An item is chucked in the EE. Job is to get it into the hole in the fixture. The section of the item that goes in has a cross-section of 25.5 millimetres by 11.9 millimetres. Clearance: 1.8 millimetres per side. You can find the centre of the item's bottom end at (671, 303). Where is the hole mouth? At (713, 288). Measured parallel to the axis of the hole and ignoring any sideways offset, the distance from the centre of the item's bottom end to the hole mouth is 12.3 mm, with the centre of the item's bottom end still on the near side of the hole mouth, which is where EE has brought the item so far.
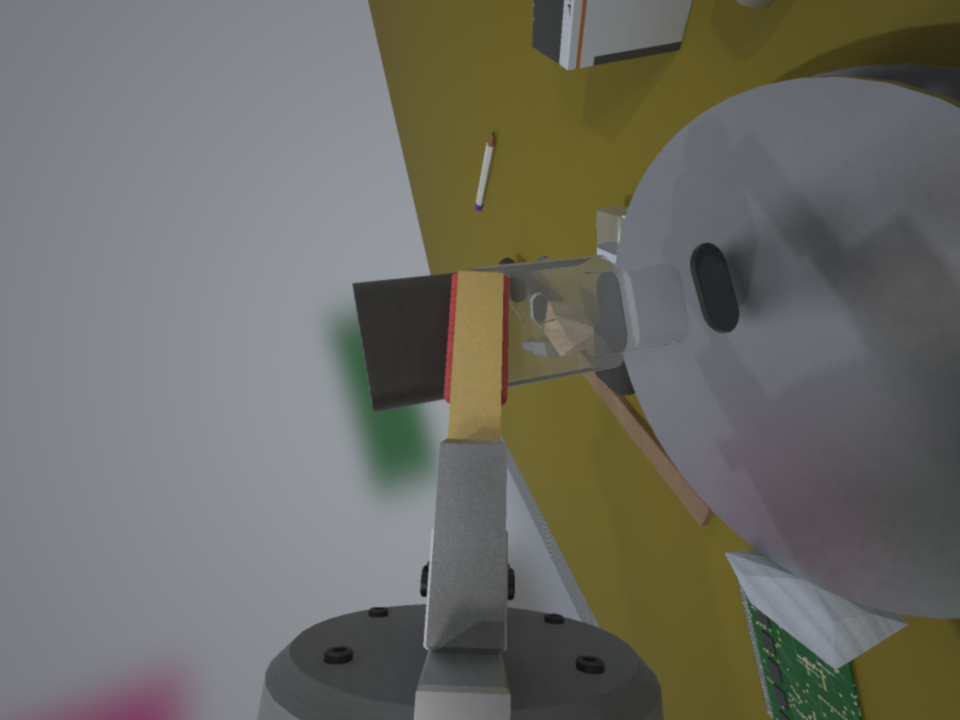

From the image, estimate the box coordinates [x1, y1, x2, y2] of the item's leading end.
[655, 265, 688, 341]
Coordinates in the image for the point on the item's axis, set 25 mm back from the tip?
(603, 313)
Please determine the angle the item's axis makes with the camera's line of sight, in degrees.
48
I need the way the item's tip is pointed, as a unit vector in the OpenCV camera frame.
[0.95, -0.16, 0.28]
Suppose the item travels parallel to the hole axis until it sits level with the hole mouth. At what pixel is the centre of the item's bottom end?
(705, 293)
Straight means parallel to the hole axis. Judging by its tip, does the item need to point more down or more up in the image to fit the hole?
up
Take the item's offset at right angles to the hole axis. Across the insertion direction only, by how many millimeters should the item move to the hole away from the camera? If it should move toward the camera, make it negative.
-4 mm
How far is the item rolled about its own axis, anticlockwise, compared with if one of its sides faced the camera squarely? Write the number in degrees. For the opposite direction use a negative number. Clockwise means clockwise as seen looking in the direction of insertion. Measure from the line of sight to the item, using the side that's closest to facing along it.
+4
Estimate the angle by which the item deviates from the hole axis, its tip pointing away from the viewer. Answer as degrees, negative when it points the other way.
+7
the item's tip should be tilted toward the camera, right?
yes
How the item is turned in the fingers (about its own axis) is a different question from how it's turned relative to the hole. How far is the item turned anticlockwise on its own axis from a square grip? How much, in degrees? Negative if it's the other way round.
-20
